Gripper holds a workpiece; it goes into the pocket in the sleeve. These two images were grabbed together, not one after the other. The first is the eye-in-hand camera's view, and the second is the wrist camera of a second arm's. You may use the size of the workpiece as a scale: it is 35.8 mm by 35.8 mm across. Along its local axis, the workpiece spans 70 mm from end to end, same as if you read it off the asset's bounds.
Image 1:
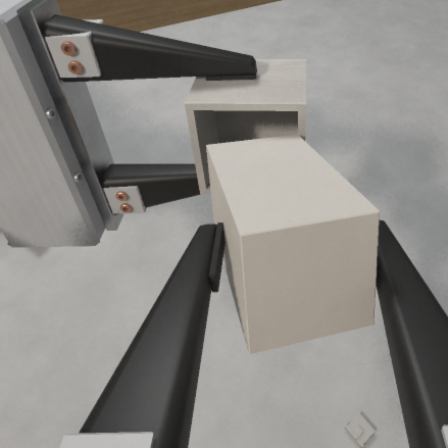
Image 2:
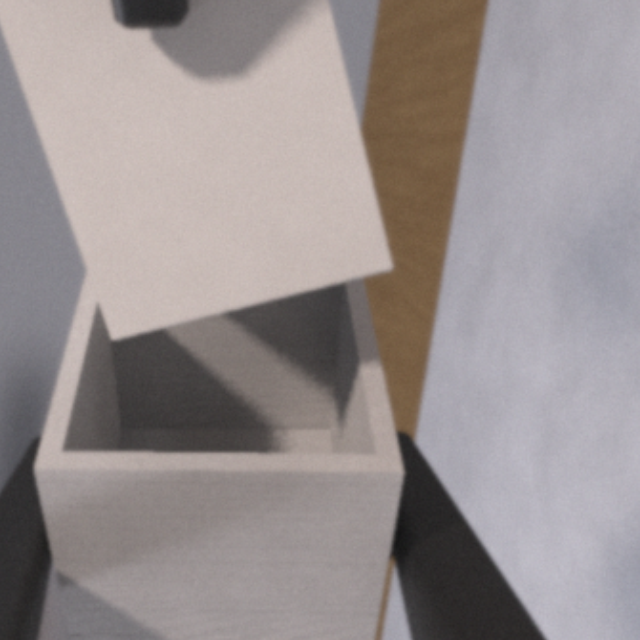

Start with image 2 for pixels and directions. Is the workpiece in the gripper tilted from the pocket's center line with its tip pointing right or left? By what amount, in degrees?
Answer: right, 16°
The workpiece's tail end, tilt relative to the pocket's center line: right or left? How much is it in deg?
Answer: left, 16°
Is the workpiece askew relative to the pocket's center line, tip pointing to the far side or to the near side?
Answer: near side
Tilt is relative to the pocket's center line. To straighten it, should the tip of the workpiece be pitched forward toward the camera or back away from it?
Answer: The tip should be pitched back away from the camera.
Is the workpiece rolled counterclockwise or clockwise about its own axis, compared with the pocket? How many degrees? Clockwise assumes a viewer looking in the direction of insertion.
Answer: clockwise, 1°
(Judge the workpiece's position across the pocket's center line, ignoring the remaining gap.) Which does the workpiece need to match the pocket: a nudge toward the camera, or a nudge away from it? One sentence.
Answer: It needs a nudge toward the camera.
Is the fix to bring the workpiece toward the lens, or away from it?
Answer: Toward the lens, 4 mm.
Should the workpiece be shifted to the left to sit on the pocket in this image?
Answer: Yes
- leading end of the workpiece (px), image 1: (255, 182)
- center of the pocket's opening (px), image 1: (248, 152)
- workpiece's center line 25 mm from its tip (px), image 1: (270, 209)
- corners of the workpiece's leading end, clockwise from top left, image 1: (206, 144), (297, 134), (299, 215), (214, 228)
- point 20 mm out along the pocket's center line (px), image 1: (243, 184)
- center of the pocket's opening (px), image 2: (220, 352)
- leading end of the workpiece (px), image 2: (255, 267)
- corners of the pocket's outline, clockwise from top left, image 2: (103, 275), (344, 275), (376, 454), (61, 451)
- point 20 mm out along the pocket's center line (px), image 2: (219, 237)
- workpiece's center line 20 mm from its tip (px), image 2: (215, 131)
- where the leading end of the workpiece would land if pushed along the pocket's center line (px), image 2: (254, 337)
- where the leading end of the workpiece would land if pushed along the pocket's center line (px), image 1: (258, 162)
